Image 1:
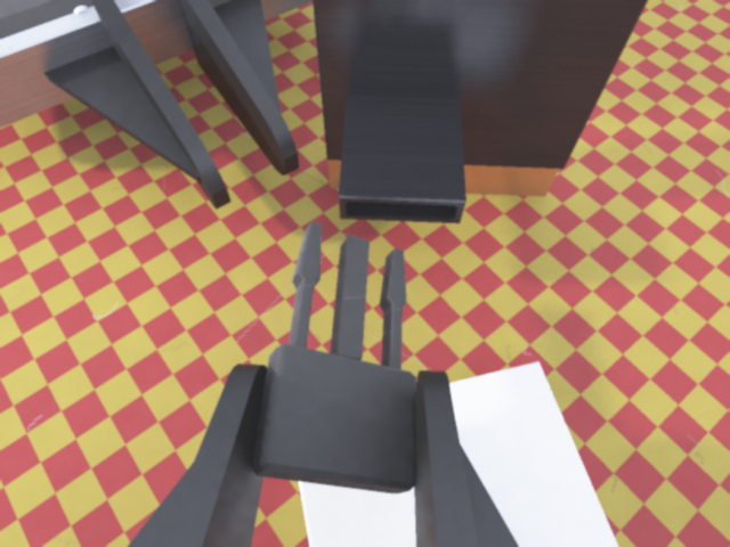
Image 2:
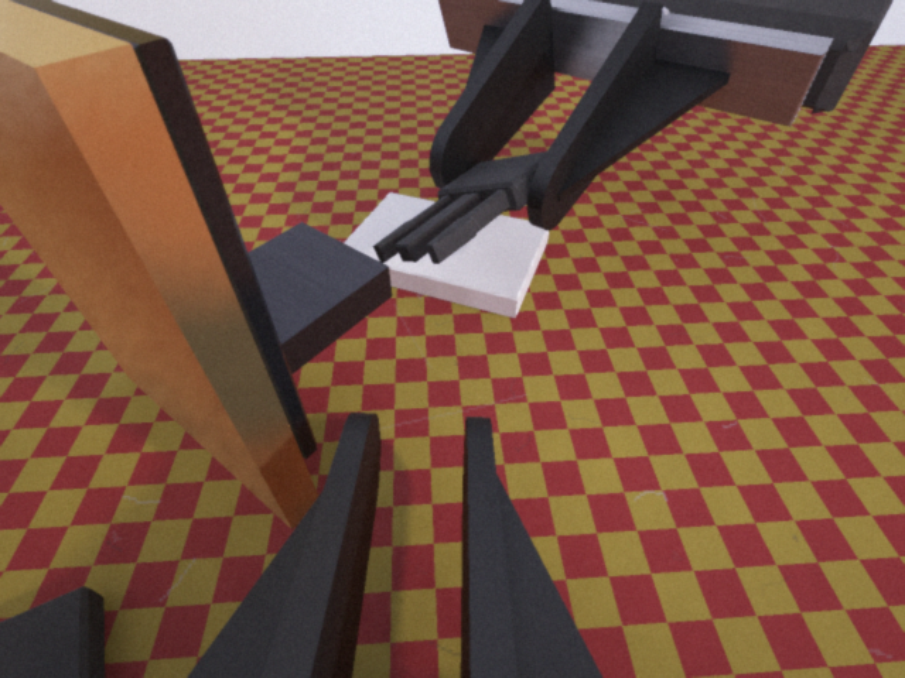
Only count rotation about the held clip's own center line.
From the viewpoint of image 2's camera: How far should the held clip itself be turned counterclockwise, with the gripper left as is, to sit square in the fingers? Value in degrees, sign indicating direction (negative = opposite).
-25

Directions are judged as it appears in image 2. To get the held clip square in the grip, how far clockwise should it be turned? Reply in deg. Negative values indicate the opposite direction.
+25

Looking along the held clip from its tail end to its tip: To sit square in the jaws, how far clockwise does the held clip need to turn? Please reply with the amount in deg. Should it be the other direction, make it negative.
-25

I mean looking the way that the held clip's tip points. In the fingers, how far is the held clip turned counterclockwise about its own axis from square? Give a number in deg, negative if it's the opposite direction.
-25
